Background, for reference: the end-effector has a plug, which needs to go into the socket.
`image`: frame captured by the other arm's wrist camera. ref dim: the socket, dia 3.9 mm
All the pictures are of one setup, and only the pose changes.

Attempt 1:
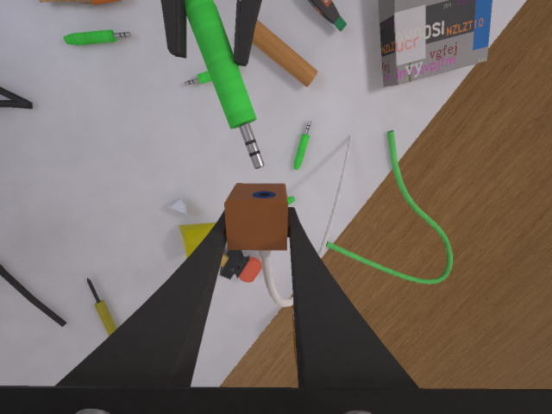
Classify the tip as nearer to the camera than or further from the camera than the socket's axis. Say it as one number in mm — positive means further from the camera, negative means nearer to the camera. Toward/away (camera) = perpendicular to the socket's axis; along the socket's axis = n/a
-3.1

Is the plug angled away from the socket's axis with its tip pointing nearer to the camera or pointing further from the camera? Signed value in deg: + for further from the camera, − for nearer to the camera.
-8
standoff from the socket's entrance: 9.8 mm

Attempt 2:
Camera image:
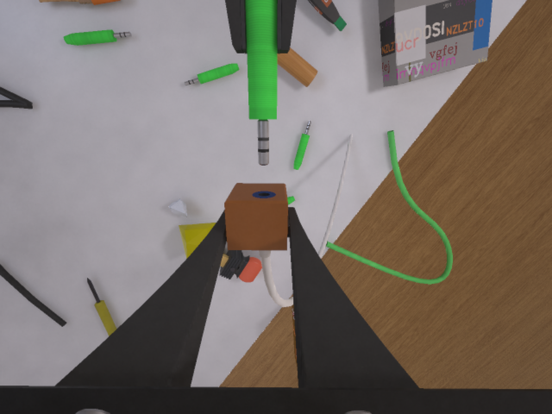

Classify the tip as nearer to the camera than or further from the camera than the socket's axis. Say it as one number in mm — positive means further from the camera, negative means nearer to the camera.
0.0

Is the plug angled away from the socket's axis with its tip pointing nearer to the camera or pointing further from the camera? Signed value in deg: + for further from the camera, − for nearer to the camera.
0
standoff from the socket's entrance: 10.2 mm

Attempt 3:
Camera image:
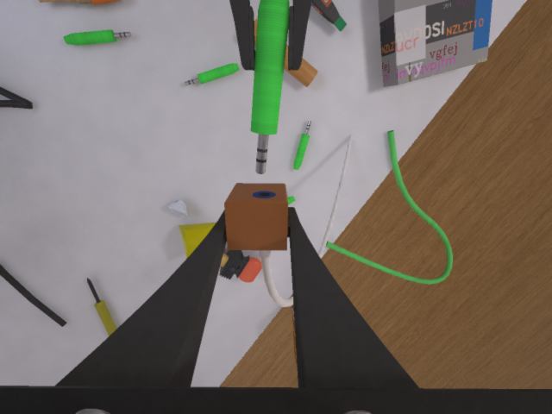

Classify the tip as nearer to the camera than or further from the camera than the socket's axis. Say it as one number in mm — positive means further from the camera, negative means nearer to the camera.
4.6

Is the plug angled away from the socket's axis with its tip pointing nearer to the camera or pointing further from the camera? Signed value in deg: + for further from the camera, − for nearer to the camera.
7
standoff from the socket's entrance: 6.5 mm
